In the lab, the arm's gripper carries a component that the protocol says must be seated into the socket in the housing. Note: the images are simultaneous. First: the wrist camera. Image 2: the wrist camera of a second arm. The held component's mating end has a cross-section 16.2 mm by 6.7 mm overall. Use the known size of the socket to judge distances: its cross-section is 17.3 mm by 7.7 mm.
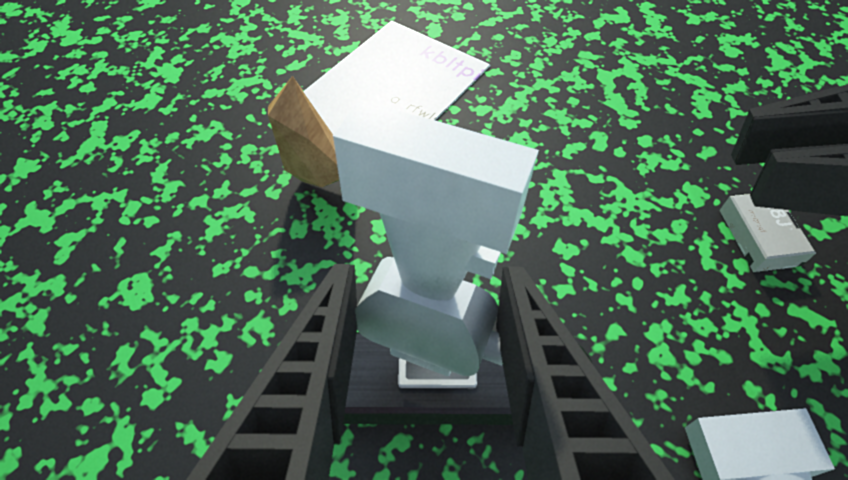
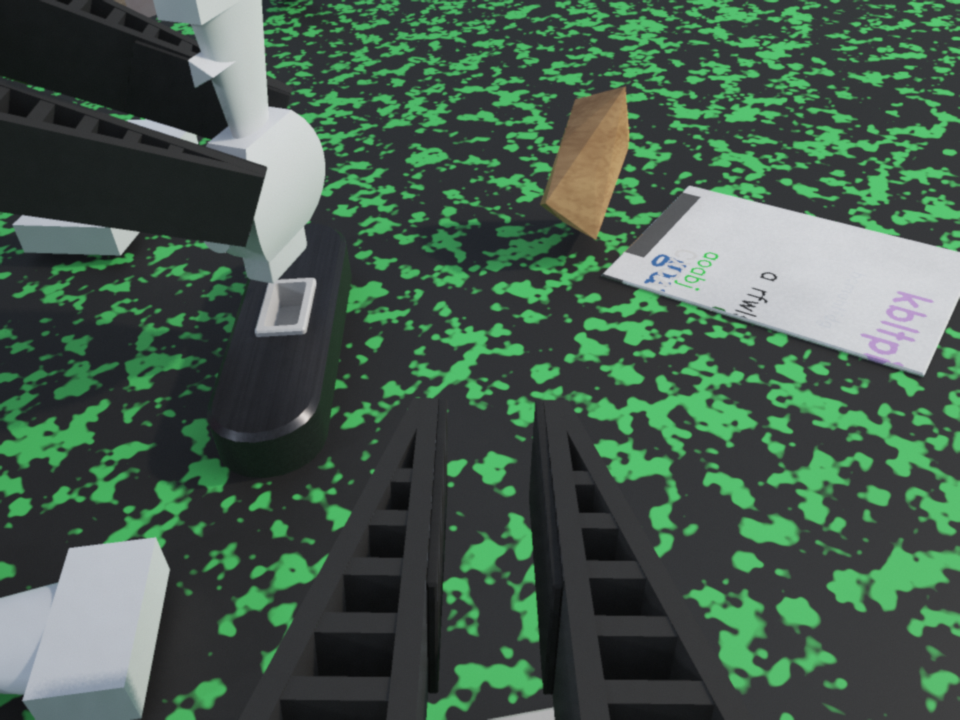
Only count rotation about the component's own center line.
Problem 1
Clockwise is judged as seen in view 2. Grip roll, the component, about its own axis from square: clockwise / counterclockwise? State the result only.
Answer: Clockwise
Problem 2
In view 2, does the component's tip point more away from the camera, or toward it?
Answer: Away
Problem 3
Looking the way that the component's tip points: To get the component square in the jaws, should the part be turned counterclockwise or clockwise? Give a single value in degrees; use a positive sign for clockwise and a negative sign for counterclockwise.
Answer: -21
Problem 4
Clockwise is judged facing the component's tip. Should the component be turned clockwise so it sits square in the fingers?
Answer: Yes
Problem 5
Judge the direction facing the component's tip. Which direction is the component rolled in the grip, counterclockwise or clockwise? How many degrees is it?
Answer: Counterclockwise, 21°
